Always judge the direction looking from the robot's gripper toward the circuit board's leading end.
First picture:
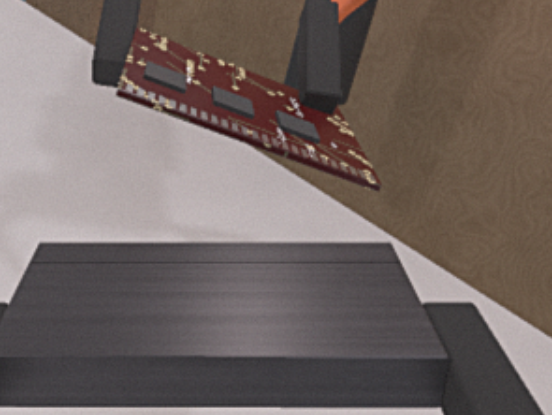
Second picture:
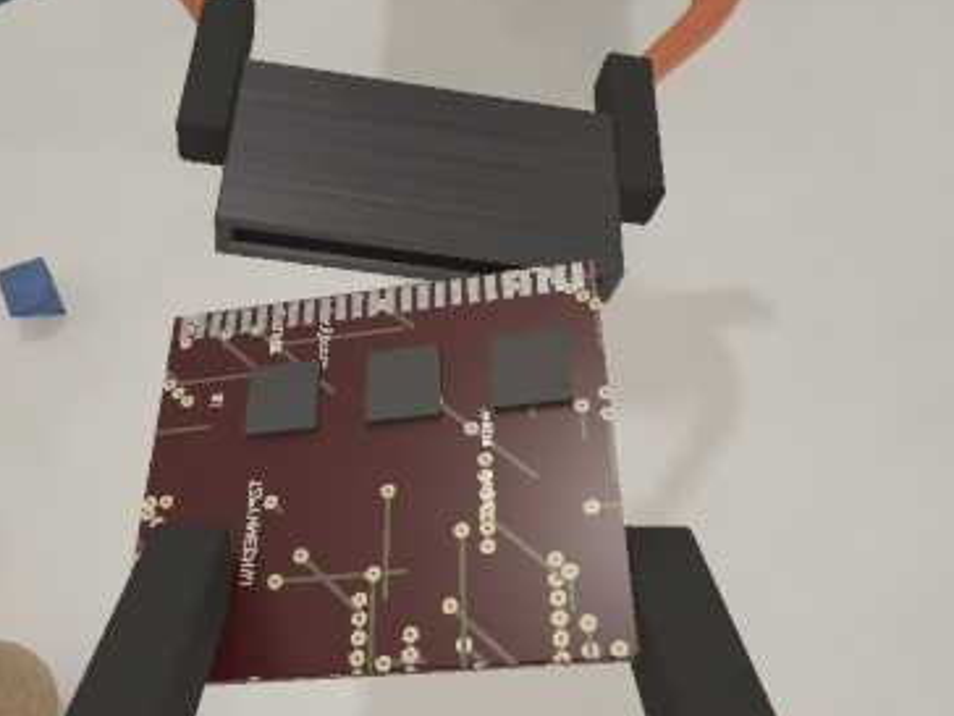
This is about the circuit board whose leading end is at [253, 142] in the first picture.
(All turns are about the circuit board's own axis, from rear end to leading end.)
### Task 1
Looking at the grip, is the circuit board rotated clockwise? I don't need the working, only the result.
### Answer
No
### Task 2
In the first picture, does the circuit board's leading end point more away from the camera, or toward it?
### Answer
Toward
